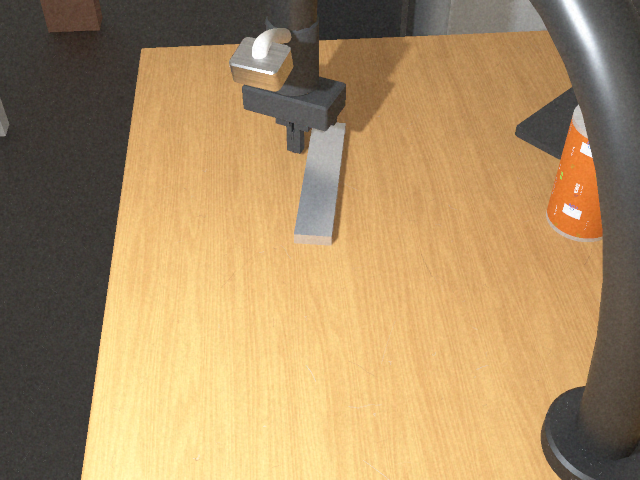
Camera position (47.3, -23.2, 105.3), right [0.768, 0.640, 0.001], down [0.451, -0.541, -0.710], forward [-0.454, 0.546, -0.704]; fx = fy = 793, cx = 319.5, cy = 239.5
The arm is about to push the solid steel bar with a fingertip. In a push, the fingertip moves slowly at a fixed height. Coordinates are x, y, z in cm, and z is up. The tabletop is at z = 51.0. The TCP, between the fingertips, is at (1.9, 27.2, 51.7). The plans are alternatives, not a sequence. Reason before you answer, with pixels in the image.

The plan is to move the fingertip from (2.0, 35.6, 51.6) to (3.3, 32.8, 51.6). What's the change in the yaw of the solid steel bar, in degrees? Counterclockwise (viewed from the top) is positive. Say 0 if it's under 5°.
Center of mass: (321, 178)
Path: (344, 116) to (338, 132)
Looking along the push, its line passes 0.2 cm right of the center of mass.
That leaves almost no lever to turn it.
Answer: 0

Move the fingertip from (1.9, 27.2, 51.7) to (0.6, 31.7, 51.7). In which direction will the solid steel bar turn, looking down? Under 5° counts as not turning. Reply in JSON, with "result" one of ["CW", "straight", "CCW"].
Center of mass: (321, 178)
Path: (295, 150) to (313, 127)
Looking along the push, its line passes 4.5 cm left of the center of mass.
The fingertip meets that side 71° from head-on, so it slides along it, and the force ends up near the center of mass.
Answer: {"result": "straight"}
